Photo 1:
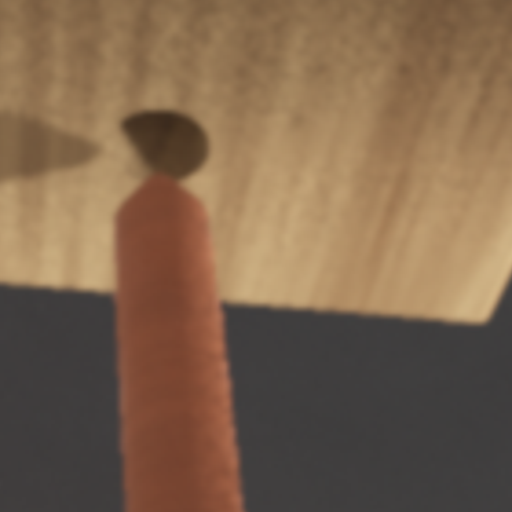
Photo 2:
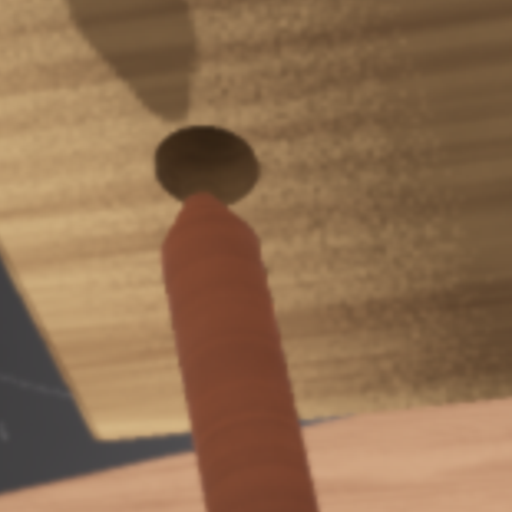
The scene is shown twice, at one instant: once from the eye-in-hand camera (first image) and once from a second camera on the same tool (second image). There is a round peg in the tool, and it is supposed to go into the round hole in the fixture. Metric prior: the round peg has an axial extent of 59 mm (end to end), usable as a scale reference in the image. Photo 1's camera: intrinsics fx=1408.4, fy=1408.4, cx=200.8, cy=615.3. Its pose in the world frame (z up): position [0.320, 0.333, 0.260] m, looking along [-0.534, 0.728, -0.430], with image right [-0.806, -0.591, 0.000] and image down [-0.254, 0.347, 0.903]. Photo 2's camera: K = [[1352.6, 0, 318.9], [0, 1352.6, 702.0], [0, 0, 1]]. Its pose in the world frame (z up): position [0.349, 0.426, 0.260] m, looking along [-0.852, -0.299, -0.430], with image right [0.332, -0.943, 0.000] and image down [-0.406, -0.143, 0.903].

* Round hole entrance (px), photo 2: (206, 168)
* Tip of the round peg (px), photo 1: (158, 188)
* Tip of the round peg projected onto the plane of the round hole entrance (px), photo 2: (202, 168)
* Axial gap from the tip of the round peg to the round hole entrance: 4.2 mm
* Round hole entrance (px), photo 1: (159, 147)
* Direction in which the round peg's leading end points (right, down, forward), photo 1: [-0.07, -0.81, 0.58]
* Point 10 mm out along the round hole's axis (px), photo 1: (157, 241)
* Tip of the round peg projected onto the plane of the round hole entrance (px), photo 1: (159, 150)
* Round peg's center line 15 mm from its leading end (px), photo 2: (230, 354)
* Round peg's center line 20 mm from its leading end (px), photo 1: (172, 358)
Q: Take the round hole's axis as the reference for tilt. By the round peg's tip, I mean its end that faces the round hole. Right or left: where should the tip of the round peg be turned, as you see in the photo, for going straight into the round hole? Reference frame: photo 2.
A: right
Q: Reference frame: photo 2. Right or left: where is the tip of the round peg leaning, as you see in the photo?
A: left
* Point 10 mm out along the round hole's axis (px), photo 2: (201, 262)
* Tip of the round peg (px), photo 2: (200, 207)
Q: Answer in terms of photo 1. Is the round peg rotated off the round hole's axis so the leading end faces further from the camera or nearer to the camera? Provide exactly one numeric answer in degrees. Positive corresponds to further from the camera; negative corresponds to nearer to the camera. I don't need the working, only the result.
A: +10
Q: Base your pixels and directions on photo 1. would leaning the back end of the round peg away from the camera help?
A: yes
